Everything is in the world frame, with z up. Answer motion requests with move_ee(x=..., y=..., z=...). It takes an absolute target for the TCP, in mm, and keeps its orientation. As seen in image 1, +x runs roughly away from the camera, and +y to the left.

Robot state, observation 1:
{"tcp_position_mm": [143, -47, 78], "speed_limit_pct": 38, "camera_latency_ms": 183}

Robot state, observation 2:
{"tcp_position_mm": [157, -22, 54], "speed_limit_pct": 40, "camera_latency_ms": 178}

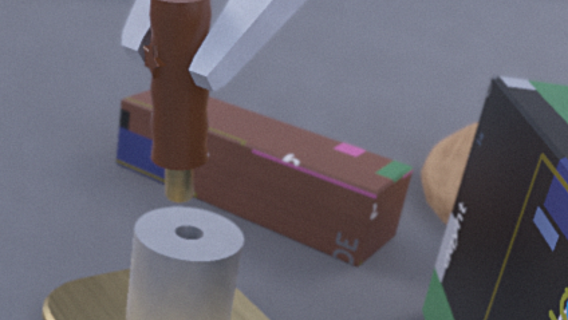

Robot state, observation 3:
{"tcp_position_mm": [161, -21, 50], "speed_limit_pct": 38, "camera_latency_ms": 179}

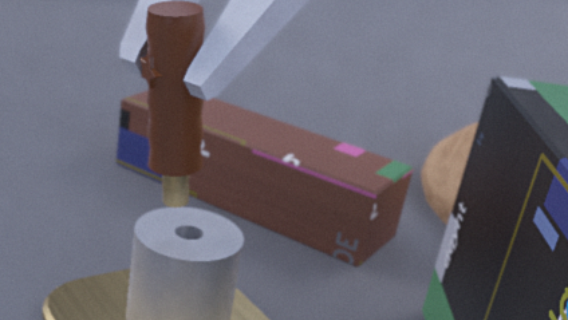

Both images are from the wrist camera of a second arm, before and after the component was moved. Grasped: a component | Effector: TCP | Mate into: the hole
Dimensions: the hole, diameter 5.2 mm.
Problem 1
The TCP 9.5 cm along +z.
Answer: move_ee(x=161, y=-21, z=145)
